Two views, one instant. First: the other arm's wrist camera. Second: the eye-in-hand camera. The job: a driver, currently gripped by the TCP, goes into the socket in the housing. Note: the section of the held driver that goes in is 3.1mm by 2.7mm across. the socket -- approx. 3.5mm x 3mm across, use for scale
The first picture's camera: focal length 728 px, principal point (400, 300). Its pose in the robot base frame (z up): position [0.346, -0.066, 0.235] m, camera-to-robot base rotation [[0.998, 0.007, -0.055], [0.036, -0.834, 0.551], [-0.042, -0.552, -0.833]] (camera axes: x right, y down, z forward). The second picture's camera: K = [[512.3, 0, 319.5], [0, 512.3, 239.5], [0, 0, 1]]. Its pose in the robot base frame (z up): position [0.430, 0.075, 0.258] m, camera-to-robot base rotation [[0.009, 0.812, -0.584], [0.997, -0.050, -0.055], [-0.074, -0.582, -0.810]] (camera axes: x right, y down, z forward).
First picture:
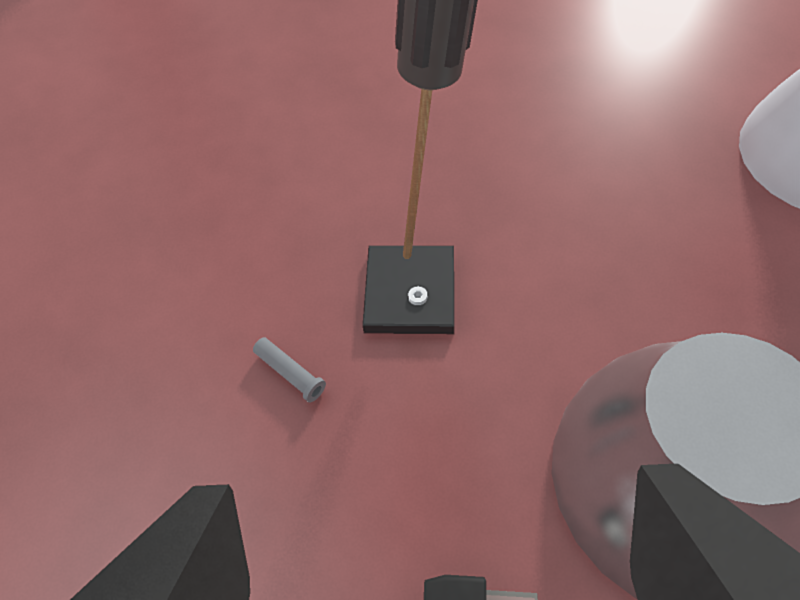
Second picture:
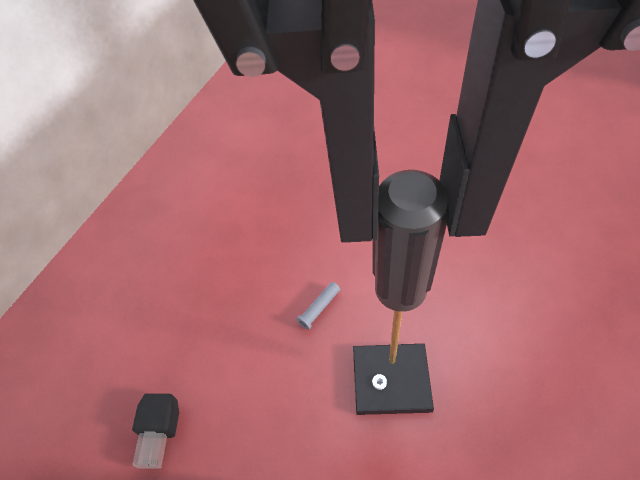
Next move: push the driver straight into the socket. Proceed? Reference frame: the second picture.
No. Swing the driver's back end 6 degrees further from the camera, pivoting on its tip. Shift the driver 5.2 mm to the left and 4.6 mm nearer to the camera. Then push it straight in.
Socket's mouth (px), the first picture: (417, 294)
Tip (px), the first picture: (406, 256)
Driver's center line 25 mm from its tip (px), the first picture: (412, 212)
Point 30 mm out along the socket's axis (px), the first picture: (415, 245)
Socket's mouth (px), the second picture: (379, 381)
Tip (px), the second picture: (392, 361)
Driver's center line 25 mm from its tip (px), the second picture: (394, 344)
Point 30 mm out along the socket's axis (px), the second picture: (380, 357)
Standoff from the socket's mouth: 16.0 mm
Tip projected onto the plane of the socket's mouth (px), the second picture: (390, 373)
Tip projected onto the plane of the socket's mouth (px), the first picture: (408, 281)
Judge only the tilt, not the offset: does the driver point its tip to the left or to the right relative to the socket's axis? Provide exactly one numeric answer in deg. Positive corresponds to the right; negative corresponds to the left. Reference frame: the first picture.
-6
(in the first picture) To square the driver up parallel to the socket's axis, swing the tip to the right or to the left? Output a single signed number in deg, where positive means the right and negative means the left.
+6
